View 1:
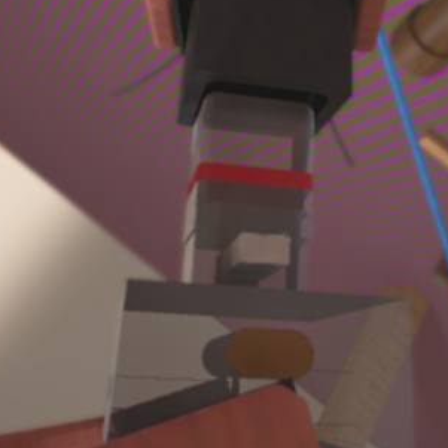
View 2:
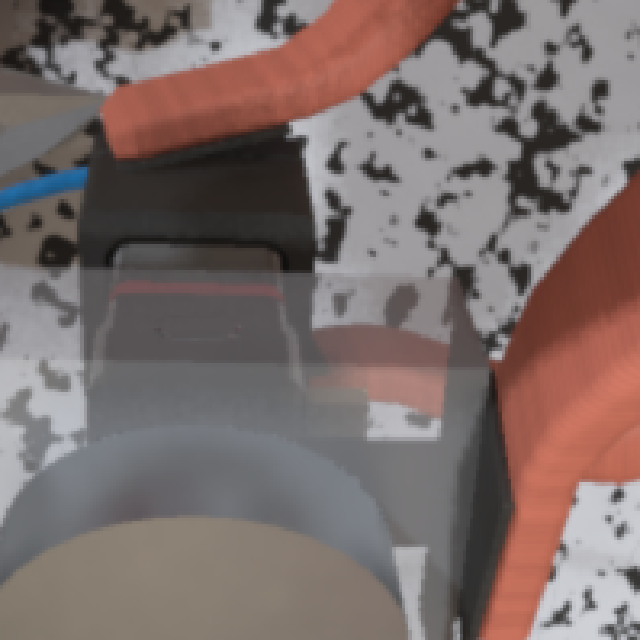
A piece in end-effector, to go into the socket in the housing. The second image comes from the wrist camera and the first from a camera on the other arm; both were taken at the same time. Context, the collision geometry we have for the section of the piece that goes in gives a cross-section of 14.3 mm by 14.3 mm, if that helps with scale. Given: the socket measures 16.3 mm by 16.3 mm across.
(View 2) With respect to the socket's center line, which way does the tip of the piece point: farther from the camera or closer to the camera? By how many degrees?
0.1° closer
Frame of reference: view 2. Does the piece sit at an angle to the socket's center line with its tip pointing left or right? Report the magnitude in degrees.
0.1° left
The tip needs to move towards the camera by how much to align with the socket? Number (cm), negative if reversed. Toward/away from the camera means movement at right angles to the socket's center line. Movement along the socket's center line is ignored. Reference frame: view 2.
-0.10
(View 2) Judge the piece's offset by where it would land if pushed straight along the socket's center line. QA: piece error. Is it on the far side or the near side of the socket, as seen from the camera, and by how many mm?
Near side, 1.0 mm
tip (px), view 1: [251, 115]
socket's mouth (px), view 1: [258, 109]
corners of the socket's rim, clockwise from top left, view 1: [208, 78], [334, 95], [301, 134], [192, 121]
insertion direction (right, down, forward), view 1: [0.04, -0.92, 0.40]
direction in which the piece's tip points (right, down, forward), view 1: [0.04, -0.92, 0.40]
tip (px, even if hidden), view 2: [197, 322]
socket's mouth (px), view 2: [197, 327]
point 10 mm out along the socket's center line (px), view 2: [196, 375]
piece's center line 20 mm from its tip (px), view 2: [196, 424]
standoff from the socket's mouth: 0.11 cm
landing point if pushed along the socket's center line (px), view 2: [197, 317]
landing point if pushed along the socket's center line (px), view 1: [252, 108]
